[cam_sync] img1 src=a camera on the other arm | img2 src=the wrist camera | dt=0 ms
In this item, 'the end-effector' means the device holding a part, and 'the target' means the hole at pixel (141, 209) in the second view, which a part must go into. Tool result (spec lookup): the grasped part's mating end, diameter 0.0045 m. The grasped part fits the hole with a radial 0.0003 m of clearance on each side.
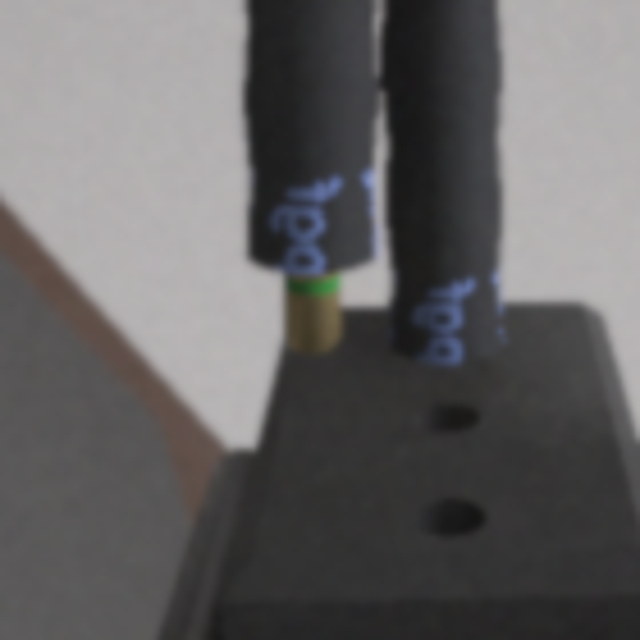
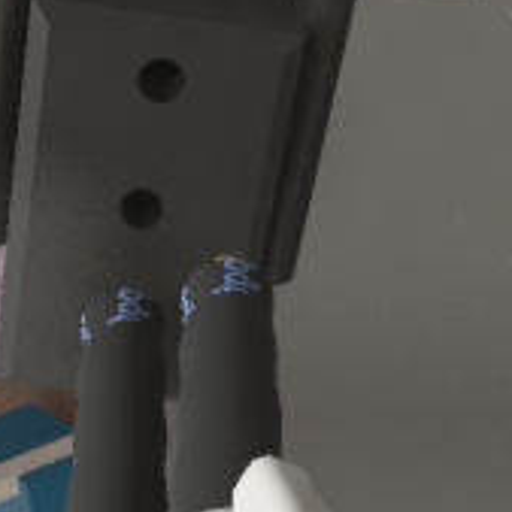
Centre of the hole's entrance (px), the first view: (447, 417)
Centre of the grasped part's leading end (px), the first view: (312, 344)
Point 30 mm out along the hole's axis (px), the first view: (440, 31)
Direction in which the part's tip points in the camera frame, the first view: [-0.03, 0.86, 0.50]
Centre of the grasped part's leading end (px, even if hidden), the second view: (228, 269)
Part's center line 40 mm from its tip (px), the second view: (229, 467)
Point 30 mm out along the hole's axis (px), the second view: (139, 339)
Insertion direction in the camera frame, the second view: [-0.04, -0.49, 0.87]
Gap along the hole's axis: 5 mm
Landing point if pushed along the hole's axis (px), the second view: (226, 251)
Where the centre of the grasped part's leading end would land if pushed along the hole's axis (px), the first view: (316, 399)
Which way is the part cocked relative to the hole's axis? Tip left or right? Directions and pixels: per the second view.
Right
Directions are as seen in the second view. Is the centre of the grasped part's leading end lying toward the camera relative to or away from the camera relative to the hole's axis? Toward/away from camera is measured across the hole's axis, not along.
Away
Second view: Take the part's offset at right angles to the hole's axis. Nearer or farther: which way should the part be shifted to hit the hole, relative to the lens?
Nearer
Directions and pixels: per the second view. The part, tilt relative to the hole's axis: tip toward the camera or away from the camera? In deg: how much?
Away, 1°
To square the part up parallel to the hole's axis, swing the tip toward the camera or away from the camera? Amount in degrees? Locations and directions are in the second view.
Toward, 1°
